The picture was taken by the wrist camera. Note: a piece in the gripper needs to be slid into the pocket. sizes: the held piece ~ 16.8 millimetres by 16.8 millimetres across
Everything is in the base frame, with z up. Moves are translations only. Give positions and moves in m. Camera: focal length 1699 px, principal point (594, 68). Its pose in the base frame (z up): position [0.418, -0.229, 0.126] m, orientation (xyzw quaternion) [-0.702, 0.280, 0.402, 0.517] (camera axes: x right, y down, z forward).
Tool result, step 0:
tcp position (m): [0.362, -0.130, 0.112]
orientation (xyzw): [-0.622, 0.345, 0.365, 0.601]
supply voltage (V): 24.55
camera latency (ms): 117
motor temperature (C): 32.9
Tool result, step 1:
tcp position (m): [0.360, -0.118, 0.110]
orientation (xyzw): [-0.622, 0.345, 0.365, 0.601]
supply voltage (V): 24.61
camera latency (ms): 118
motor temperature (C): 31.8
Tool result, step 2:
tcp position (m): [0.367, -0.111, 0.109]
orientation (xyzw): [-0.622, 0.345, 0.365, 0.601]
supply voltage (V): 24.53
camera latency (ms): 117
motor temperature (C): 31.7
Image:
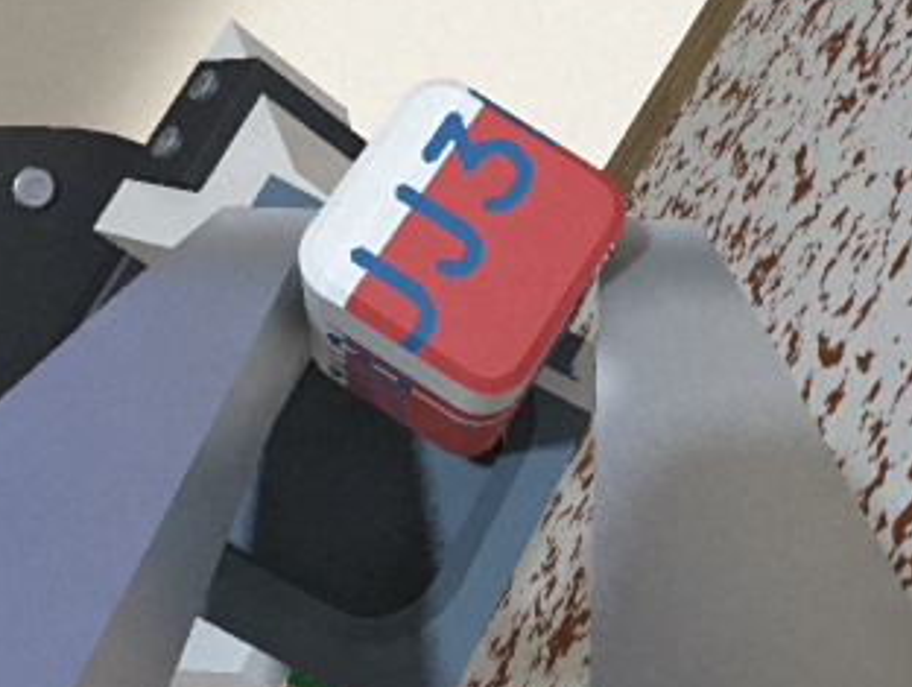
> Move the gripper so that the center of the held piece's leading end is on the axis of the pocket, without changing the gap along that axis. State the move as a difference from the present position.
[-0.009, -0.007, 0.003]
